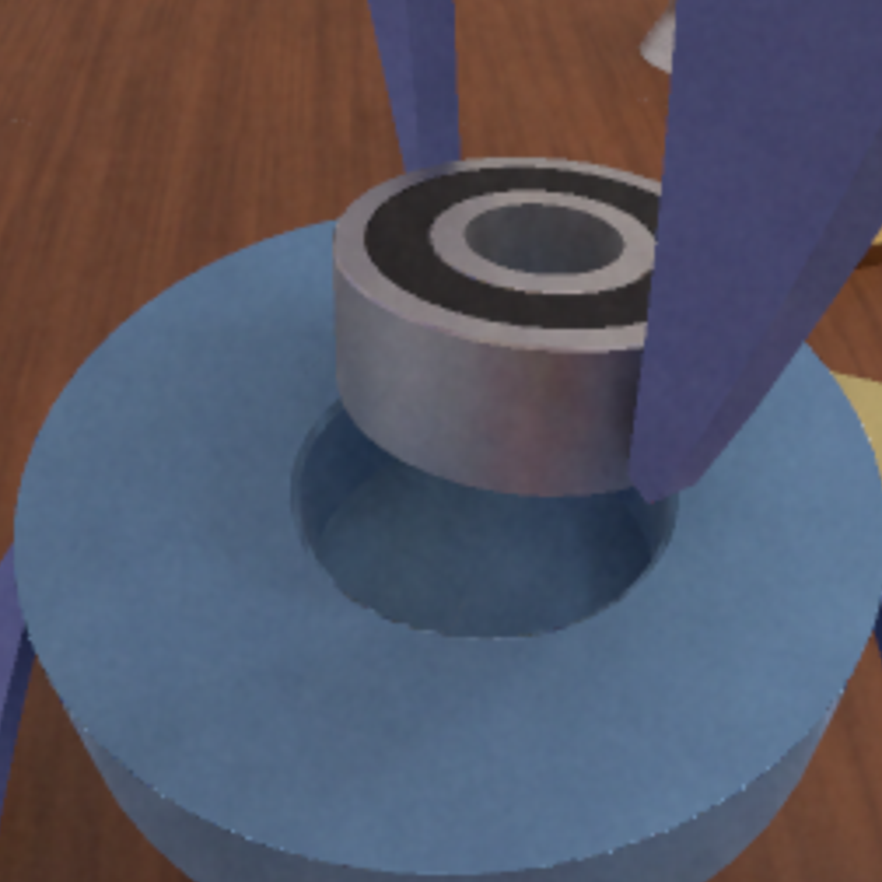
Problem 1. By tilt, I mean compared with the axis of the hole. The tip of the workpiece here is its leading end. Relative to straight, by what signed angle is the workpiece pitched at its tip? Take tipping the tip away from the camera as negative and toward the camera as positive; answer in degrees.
+9°

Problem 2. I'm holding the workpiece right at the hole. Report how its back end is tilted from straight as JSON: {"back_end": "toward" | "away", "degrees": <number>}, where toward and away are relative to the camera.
{"back_end": "away", "degrees": 9}

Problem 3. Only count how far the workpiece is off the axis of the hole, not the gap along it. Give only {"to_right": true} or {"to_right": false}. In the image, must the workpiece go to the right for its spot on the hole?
{"to_right": false}

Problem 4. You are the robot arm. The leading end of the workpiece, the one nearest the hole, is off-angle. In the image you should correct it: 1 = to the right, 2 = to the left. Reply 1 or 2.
1

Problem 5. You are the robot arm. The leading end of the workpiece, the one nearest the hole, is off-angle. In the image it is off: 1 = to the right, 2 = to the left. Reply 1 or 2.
2

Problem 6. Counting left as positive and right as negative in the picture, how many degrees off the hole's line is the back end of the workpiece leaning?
-2°

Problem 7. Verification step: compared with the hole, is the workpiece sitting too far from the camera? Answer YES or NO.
YES

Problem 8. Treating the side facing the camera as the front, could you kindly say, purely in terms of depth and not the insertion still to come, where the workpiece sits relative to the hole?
Behind it
